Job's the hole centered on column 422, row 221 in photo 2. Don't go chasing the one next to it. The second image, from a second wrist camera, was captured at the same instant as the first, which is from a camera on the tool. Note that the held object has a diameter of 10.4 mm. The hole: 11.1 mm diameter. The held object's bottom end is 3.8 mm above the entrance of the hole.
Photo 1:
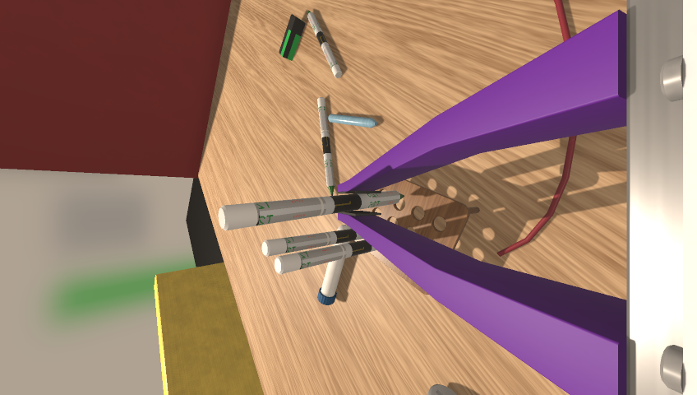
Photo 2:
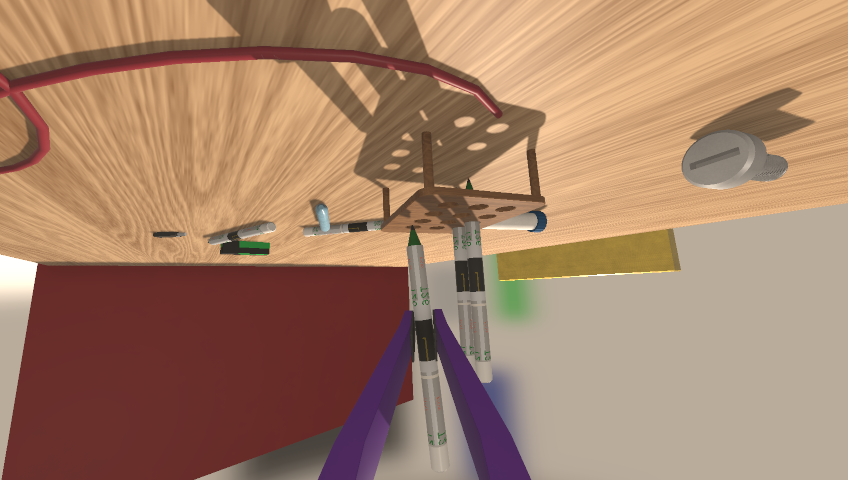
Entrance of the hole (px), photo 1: (399, 203)
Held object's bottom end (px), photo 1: (404, 195)
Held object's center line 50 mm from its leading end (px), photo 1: (363, 200)
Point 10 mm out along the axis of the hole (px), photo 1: (392, 203)
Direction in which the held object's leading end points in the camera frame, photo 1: [0.71, -0.07, 0.70]
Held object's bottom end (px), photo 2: (412, 225)
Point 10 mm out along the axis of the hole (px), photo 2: (423, 236)
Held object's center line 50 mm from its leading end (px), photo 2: (421, 306)
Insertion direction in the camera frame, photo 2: [-0.05, -0.99, 0.16]
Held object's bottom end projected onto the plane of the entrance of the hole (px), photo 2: (411, 219)
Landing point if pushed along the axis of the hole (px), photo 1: (406, 195)

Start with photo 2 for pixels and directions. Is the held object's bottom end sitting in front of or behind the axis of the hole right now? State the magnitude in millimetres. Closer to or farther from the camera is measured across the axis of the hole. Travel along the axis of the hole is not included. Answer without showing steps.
In front, 7 mm

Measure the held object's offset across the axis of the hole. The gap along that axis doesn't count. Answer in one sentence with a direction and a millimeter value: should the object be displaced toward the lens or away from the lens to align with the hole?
It should be displaced 7 mm away from the lens.

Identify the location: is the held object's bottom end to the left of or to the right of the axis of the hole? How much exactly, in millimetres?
Left, 7 mm

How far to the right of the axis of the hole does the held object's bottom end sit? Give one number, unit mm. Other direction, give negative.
-7

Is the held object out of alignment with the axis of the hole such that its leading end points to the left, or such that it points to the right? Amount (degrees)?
Left, 4.1 degrees

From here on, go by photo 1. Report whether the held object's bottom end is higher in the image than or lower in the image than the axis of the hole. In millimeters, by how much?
Higher, 6 mm
